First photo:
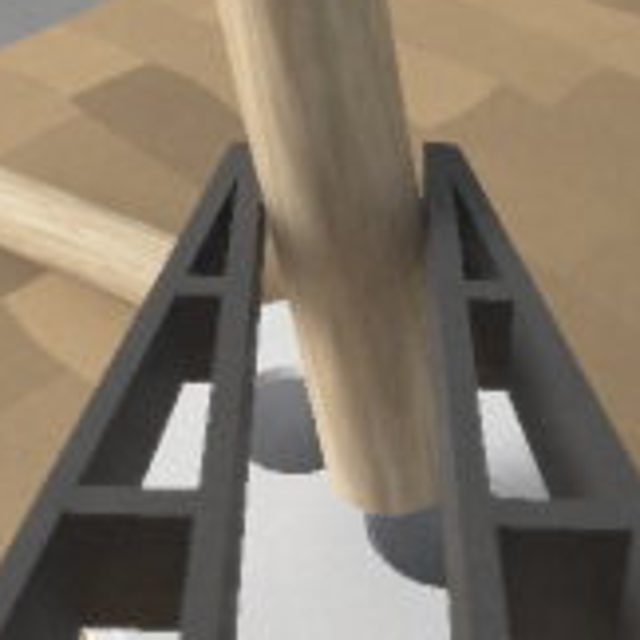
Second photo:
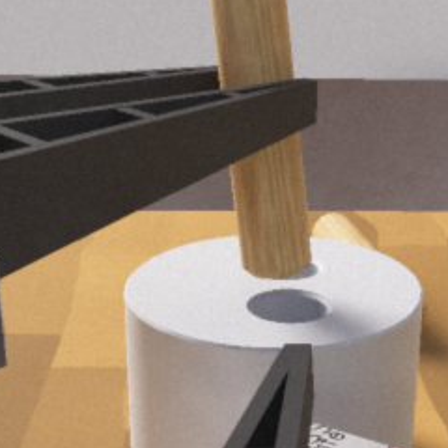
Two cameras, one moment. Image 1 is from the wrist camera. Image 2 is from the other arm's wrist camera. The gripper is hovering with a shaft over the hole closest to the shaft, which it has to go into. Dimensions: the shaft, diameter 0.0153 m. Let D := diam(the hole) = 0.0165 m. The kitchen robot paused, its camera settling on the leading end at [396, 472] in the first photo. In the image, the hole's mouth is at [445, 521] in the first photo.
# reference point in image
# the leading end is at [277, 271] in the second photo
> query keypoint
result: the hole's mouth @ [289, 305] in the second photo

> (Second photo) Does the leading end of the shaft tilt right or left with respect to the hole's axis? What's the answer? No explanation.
right
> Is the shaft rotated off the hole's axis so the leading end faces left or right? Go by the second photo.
right
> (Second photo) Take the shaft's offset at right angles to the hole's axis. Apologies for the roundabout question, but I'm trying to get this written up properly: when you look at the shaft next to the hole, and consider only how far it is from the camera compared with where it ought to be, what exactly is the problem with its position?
It's too far from the camera
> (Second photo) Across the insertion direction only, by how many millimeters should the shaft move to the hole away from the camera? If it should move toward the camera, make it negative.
-5.3 mm
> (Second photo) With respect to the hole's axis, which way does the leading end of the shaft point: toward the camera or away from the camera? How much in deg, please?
toward, 6°
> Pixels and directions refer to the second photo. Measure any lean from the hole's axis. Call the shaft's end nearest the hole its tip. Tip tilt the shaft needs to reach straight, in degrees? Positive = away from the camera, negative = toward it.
+6°
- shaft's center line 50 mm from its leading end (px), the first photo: [323, 108]
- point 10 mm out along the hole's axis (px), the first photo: [449, 458]
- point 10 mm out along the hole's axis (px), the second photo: [290, 261]
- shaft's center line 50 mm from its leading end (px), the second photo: [252, 37]
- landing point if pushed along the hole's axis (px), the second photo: [277, 295]
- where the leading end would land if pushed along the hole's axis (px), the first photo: [395, 506]
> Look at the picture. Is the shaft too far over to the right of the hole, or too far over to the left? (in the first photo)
left
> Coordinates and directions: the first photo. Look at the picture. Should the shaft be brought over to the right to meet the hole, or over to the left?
right
